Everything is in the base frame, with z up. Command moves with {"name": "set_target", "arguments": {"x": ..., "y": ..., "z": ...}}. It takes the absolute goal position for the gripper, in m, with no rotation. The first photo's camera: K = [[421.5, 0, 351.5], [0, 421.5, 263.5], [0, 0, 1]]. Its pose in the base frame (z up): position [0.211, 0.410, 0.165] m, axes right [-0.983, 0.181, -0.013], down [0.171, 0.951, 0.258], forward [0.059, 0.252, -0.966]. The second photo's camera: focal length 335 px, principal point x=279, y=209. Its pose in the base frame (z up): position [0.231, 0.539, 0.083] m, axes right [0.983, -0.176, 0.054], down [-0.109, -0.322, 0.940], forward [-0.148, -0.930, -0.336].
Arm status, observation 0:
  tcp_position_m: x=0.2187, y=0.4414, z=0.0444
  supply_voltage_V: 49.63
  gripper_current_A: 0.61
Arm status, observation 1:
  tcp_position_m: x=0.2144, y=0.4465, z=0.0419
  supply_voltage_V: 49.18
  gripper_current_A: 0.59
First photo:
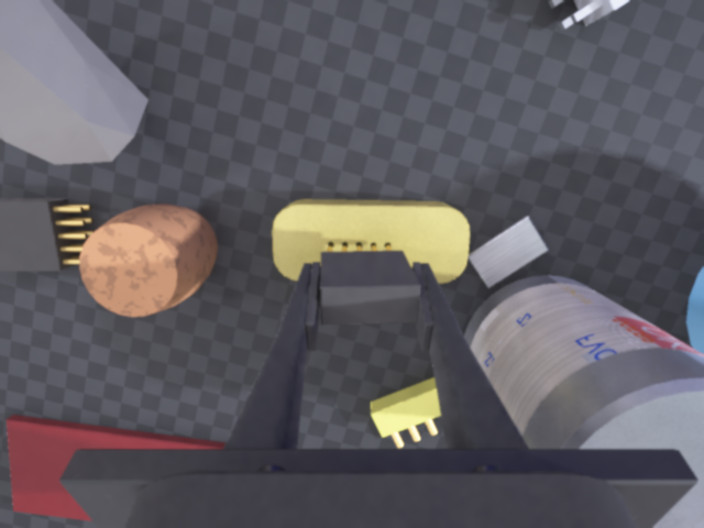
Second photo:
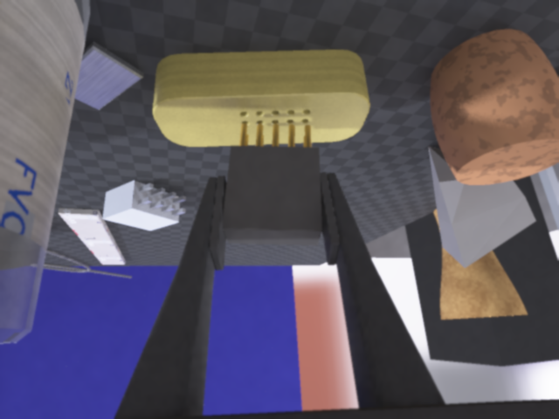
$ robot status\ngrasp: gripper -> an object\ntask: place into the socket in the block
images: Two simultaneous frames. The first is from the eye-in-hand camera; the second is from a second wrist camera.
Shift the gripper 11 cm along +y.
{"name": "set_target", "arguments": {"x": 0.2144, "y": 0.5565, "z": 0.0419}}
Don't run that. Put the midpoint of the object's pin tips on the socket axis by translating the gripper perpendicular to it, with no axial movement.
{"name": "set_target", "arguments": {"x": 0.2144, "y": 0.4465, "z": 0.0419}}
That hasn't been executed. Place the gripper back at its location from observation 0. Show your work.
Now at x=0.2144, y=0.4465, z=0.0419
Move by x=0.0043, y=-0.0051, z=0.0025
x: 0.2144 + 0.0043 = 0.2187
y: 0.4465 - 0.0051 = 0.4414
z: 0.0419 + 0.0025 = 0.0444
Answer: {"name": "set_target", "arguments": {"x": 0.2187, "y": 0.4414, "z": 0.0444}}
